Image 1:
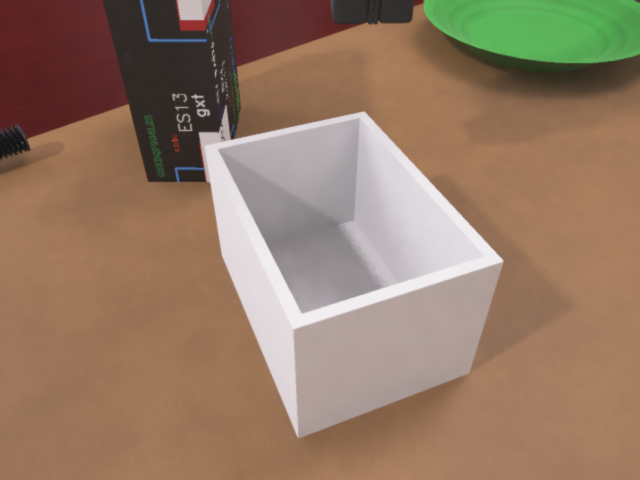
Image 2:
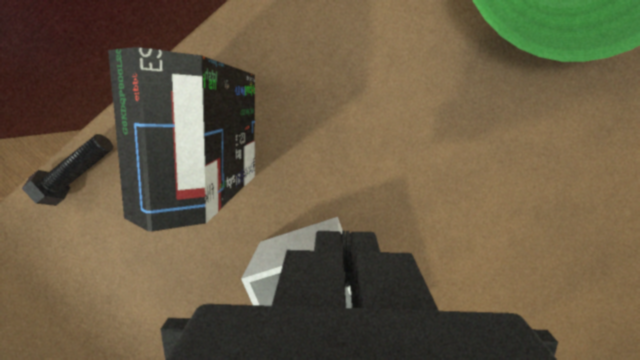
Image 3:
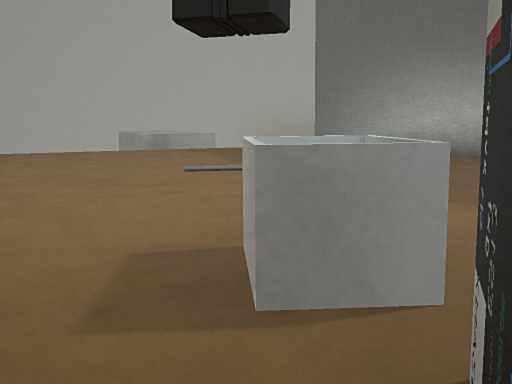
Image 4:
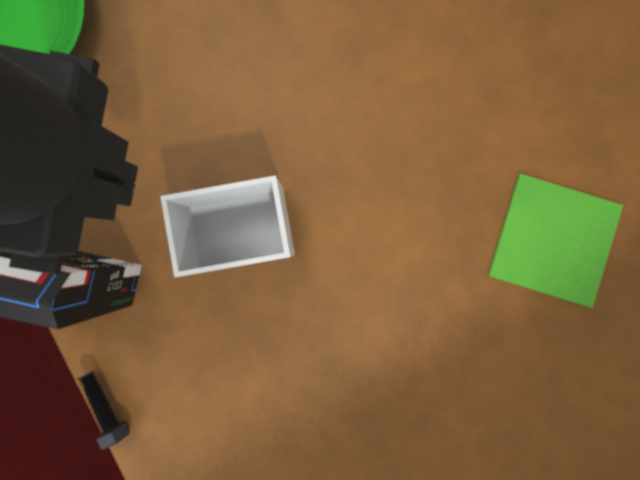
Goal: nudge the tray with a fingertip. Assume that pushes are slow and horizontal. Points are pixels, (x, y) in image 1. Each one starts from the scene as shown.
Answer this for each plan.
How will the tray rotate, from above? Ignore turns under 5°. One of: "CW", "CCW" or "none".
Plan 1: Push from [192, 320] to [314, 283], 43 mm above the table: CCW
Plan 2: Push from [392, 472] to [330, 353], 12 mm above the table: CW
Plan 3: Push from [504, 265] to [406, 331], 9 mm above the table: CW
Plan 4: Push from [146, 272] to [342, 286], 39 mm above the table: CCW
